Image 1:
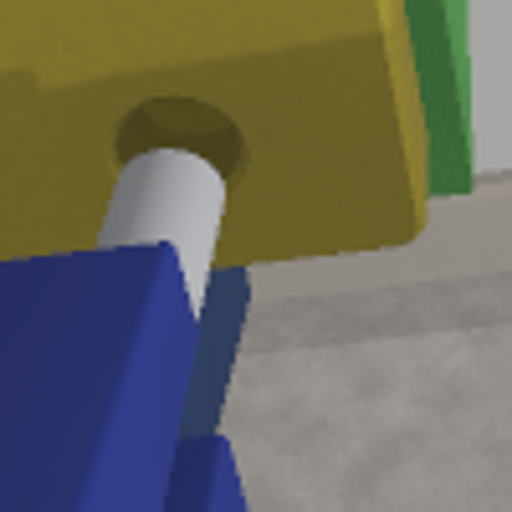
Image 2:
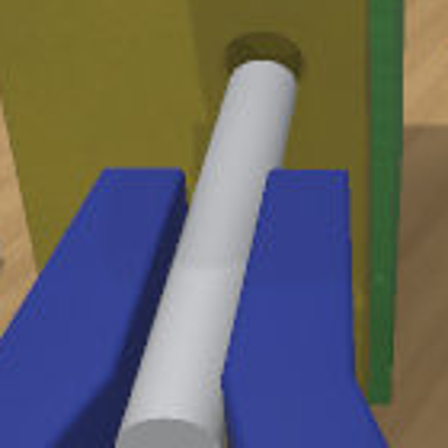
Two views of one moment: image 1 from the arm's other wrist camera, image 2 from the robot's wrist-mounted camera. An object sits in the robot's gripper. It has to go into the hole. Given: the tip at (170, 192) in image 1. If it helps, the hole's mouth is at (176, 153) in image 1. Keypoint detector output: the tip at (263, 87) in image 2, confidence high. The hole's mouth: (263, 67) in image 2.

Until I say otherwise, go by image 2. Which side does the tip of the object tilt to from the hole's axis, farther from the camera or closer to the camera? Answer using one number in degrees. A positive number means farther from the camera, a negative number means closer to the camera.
-0.5
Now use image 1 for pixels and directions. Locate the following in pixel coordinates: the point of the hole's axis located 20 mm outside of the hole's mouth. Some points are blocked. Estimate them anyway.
(107, 412)
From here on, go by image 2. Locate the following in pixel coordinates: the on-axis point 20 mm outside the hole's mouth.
(218, 229)
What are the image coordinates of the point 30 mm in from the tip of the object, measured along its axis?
(184, 391)
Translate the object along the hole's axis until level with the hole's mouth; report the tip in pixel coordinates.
(268, 67)
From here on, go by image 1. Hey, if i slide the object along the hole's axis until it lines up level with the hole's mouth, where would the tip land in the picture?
(179, 160)
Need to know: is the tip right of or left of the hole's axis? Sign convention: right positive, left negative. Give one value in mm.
+0.3
